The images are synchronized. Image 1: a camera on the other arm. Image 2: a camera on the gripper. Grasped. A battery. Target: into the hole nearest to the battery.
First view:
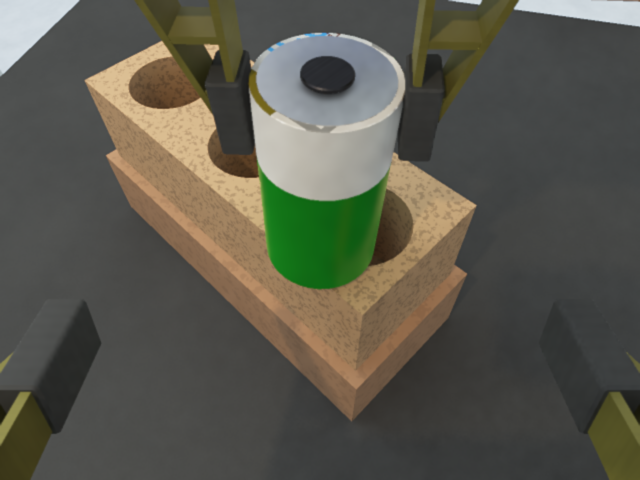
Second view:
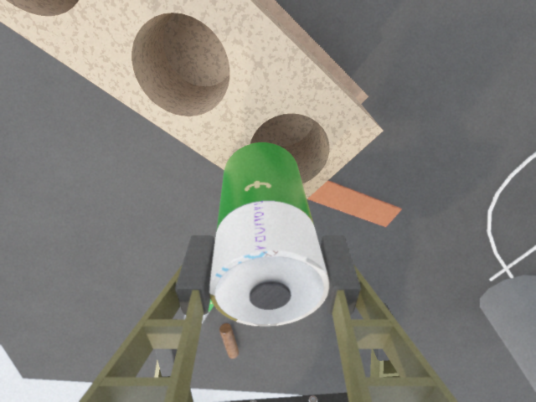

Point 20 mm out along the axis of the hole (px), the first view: [363, 179]
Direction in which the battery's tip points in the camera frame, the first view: [-0.02, 0.58, 0.82]
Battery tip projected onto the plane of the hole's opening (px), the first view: [320, 246]
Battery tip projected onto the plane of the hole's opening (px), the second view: [261, 174]
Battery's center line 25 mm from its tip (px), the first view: [322, 190]
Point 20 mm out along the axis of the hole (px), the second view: [293, 177]
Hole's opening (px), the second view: [289, 152]
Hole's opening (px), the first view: [360, 221]
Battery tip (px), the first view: [320, 243]

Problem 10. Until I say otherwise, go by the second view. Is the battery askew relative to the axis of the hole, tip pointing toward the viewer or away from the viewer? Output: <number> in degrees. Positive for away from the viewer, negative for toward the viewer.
-0.4

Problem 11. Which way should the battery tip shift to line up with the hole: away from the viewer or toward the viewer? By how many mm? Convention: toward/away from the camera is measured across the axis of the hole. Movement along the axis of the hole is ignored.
9.5 mm toward

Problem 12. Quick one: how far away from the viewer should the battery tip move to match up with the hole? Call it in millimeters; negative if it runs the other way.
-9.5
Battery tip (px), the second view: [261, 176]

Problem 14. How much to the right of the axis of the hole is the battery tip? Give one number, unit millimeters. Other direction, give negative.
-12.8

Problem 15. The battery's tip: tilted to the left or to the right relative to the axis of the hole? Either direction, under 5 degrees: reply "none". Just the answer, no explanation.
none
